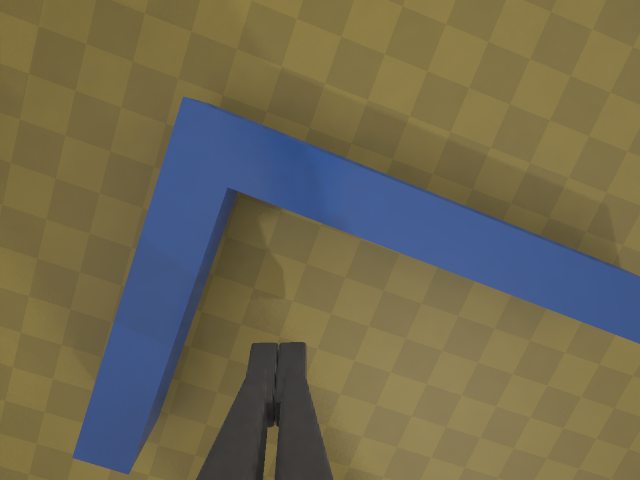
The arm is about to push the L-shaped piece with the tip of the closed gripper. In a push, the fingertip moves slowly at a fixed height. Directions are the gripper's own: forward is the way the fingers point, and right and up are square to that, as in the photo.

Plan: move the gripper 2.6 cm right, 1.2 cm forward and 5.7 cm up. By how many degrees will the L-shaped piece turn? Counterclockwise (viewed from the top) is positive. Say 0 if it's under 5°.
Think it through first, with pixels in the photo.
The push goes from (279, 354) to (369, 159).
In the photo, it goes mostly up.
The center of mass is at (319, 258). Projected to the push's height, it's at (320, 265).
The push's line passes through the center of mass.
Pushing up, through the center of mass, slides it with almost no turn.
Answer: 0
